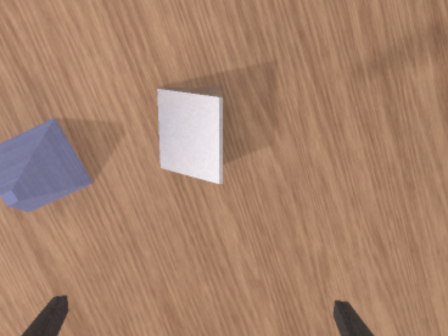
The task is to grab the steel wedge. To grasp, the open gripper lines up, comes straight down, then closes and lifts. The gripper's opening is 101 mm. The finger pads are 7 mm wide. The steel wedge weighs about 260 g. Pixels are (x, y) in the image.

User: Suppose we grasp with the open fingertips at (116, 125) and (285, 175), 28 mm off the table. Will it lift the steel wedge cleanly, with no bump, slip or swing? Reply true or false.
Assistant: false
